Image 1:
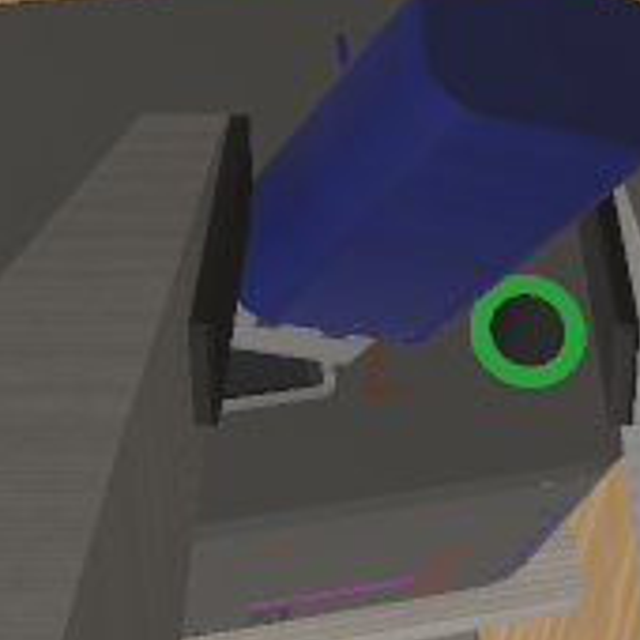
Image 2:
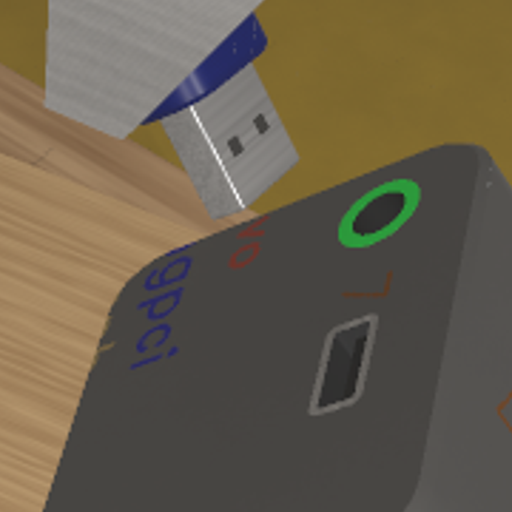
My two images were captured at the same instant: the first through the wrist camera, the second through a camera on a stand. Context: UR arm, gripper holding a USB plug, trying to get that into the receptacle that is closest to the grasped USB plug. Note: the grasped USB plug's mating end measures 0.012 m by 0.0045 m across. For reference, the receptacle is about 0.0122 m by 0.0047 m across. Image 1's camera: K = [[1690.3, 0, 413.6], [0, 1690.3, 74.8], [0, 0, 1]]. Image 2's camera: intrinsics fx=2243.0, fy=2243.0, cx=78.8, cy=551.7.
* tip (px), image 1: x=275, y=327
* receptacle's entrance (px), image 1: x=253, y=370
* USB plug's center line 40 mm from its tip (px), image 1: x=525, y=81
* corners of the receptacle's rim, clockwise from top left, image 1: x=181, y=354, x=316, y=335, x=325, y=385, x=188, y=405
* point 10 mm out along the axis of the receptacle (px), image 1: x=257, y=334
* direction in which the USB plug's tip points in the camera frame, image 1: [-0.42, 0.47, 0.78]
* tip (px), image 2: x=257, y=190
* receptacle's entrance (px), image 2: x=344, y=364
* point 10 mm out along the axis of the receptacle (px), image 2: x=295, y=301
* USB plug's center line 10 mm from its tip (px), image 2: x=212, y=103
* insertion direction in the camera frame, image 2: [0.58, 0.63, 0.52]
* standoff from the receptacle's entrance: 24.4 mm
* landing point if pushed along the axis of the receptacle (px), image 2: x=378, y=352
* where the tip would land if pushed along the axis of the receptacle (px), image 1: x=261, y=416

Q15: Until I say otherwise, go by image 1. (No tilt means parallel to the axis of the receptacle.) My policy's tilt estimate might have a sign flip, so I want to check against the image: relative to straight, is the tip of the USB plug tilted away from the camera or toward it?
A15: The tip is tilted toward the camera.

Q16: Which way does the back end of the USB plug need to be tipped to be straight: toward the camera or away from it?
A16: The back end needs to be tipped toward the camera.

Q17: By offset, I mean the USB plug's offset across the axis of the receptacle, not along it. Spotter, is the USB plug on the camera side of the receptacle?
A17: Yes

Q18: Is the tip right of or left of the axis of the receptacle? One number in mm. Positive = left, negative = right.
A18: -1.3

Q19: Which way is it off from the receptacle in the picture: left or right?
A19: Right

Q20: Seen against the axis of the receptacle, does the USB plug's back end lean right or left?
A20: right

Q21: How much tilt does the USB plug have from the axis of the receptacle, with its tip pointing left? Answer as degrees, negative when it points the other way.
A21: 17.7

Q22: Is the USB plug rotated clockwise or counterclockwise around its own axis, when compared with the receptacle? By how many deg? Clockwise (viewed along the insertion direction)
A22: clockwise, 10.6 degrees

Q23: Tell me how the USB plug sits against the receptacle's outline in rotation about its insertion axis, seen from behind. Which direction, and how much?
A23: Clockwise, 10.6 degrees

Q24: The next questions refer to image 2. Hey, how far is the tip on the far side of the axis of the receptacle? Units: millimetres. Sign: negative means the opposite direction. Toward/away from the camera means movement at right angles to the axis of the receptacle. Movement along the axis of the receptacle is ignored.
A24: -2.2
